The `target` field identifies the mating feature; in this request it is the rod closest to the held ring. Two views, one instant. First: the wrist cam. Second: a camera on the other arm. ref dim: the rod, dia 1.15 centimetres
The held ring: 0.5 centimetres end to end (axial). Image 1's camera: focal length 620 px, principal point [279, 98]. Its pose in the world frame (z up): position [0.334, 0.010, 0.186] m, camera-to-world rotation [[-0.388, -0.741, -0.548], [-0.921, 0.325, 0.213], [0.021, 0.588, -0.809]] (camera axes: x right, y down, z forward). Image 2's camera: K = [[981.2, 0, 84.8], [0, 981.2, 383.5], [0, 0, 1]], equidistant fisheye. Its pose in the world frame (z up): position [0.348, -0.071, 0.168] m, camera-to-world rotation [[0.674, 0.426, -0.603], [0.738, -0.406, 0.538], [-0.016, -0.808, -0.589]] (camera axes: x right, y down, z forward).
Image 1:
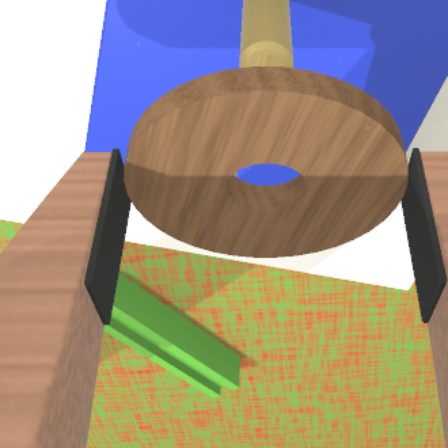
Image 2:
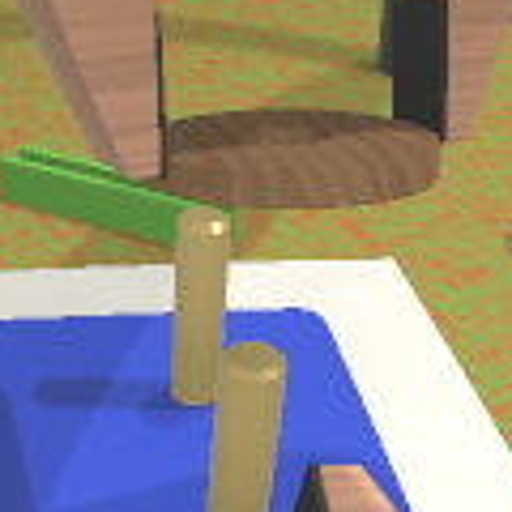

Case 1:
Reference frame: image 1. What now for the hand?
Tilt the held ring's rear end 11° to the near side, pivoting on its leading end. Shift the held ring 5 mm to the far side. Then guide it straight on.
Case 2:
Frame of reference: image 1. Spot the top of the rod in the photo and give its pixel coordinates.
[266, 67]
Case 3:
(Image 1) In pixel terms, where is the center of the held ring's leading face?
[266, 162]
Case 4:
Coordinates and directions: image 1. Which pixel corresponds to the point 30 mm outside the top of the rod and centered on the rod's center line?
[267, 163]
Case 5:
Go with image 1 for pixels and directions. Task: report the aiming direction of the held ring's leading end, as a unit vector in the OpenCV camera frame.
[-0.01, -0.73, 0.68]
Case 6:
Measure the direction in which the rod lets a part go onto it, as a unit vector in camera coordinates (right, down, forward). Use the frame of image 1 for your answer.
[-0.02, -0.59, 0.81]
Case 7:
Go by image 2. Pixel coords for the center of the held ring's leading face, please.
[288, 168]
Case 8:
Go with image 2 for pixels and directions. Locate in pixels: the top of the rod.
[253, 355]
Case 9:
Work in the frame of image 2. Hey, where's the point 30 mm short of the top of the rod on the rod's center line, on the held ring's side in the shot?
[268, 189]
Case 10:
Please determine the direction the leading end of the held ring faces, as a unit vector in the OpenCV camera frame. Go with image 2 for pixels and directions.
[0.07, 0.90, 0.43]
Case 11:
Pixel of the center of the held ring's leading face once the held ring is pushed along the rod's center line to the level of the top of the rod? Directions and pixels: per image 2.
[268, 371]
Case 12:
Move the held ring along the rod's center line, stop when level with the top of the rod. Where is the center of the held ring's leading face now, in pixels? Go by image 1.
[266, 47]
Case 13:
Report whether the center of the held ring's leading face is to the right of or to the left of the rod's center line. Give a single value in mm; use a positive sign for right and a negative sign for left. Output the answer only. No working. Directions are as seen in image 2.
3
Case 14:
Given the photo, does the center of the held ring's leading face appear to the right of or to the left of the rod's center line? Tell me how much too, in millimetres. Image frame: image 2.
right, 3 mm
